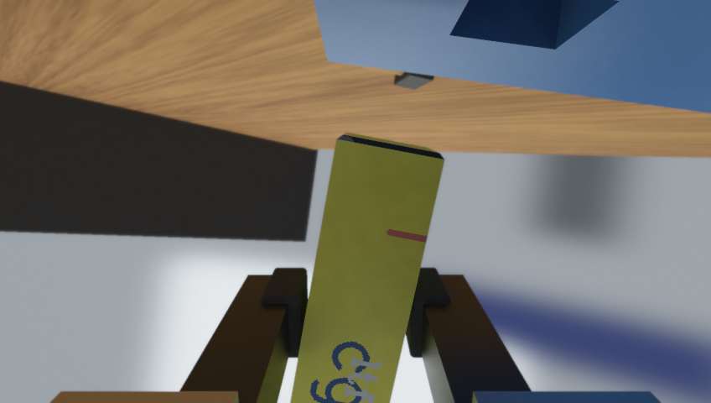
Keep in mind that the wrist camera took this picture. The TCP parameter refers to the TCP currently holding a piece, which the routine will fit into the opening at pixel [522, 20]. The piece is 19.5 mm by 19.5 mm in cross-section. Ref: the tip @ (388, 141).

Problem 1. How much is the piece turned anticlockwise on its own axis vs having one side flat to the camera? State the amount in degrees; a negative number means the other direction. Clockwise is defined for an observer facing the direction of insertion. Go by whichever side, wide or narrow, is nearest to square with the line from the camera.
-3
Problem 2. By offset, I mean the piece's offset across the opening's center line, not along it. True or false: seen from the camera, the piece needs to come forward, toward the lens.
True
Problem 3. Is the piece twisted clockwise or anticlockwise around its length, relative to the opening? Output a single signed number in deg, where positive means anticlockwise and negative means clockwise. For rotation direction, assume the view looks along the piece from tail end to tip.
-1
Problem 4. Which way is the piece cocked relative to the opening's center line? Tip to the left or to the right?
right
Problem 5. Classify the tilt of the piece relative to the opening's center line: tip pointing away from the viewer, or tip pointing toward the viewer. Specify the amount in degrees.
toward, 9 degrees
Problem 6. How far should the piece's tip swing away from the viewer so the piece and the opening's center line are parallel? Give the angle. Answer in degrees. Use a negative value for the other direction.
9
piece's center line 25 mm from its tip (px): (365, 260)
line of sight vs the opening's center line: 67 degrees
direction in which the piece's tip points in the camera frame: [0.18, -0.97, -0.18]
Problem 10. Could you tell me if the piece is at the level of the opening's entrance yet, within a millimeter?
no
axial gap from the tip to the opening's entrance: 22.7 mm
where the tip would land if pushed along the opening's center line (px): (404, 27)
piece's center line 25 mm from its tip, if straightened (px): (371, 266)
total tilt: 10 degrees
